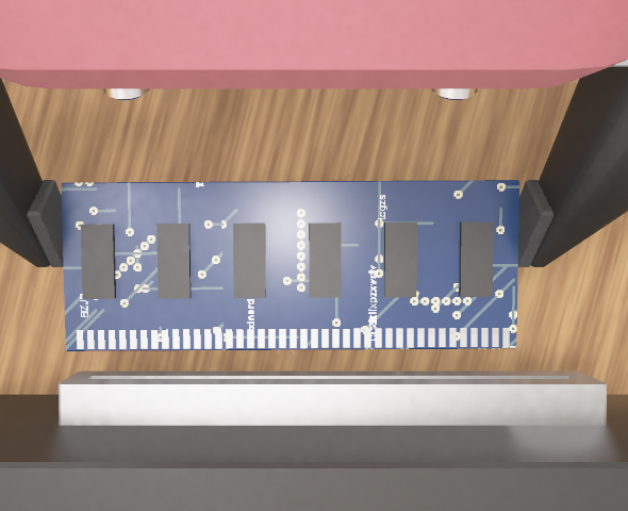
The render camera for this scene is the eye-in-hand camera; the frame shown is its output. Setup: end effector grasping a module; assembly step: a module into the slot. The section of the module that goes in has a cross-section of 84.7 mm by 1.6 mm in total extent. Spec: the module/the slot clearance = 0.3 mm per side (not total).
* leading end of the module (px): (291, 349)
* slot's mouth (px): (330, 377)
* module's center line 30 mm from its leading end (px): (290, 189)
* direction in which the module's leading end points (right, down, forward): [0.01, 1.00, 0.06]
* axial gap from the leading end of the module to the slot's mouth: 3.7 mm
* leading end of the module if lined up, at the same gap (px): (330, 356)
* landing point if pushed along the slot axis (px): (291, 368)
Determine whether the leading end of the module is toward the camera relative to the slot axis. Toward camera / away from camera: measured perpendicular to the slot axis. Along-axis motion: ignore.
no
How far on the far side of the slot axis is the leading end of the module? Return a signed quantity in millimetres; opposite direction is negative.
6.5
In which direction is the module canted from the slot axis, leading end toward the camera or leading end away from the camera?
away
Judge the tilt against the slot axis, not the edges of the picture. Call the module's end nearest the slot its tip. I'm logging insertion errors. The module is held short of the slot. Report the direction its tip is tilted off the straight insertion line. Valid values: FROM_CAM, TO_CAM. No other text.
FROM_CAM
